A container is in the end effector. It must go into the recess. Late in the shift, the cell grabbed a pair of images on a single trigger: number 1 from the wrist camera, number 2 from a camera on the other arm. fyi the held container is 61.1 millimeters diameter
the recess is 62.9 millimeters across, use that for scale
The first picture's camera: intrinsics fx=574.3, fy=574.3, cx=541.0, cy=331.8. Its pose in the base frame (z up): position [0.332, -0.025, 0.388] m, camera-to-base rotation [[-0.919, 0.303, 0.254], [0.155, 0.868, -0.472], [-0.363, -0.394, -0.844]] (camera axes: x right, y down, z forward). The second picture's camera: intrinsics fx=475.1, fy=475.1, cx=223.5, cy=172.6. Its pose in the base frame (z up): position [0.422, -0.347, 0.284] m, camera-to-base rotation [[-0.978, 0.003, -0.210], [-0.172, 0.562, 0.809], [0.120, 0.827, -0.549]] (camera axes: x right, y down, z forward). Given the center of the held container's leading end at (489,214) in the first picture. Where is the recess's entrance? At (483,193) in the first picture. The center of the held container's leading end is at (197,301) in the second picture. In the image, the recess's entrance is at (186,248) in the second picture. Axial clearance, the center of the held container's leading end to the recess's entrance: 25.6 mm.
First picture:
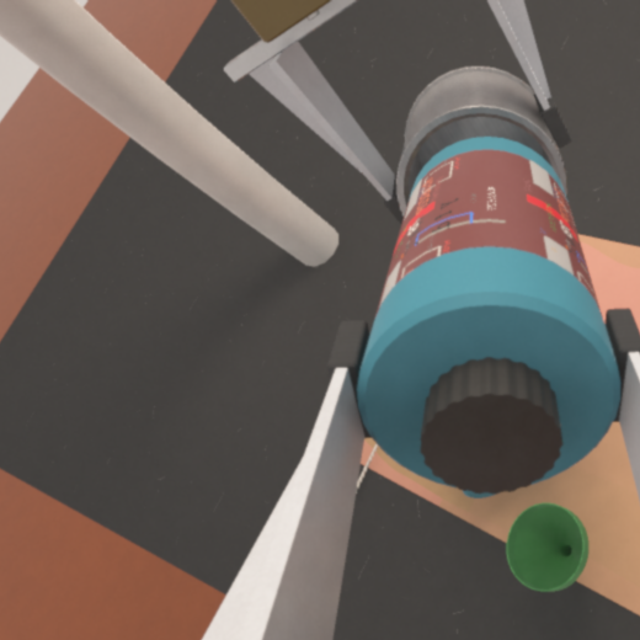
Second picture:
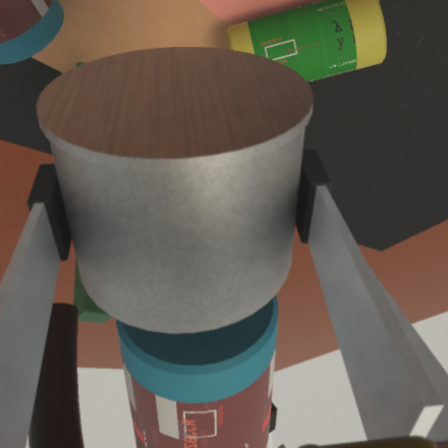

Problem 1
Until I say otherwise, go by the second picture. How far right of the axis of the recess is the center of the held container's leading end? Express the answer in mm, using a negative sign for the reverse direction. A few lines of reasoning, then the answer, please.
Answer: Leading end at (197,301), recess at (186,248)
Gap along the axis ≈ 25.6 mm
Pushed straight in, it lands at (195,249)
Its miss has a component of 8.2 px right
Scale that way ≈ 2.88 px/mm
Offset = 8.2 / 2.88 = 2.8 mm
Answer: 2.8

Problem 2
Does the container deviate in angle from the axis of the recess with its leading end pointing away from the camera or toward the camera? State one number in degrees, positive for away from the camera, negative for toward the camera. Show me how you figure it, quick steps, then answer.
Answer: Leading end at (197,301)
50 mm back along its center line: (201,385)
If it were straight, that would be at (201,380)
The difference has a component of 4.5 px toward the camera
At about 2.11 px/mm, that's 4.5 / 2.11 = 2.1 mm
Its rear end leans asin(2.1 / 50) = 2° that way, so its leading end points away from the camera
Answer: 2

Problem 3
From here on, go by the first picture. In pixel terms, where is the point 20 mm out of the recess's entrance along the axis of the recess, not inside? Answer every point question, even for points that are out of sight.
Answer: (484,213)

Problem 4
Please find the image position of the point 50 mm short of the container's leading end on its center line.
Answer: (490,277)

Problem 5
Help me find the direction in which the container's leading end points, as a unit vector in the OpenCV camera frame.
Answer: [-0.08, -0.57, 0.82]

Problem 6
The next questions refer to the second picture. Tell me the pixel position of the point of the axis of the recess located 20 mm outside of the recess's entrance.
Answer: (189,288)

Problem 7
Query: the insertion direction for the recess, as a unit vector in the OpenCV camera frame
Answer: [0.00, -0.84, -0.54]

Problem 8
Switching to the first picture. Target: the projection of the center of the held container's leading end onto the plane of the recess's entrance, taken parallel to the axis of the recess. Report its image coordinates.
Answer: (487,188)

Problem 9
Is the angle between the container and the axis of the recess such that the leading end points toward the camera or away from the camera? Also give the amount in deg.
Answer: Away, 2 deg

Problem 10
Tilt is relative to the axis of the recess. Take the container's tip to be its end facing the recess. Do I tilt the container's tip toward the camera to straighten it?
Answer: Yes.
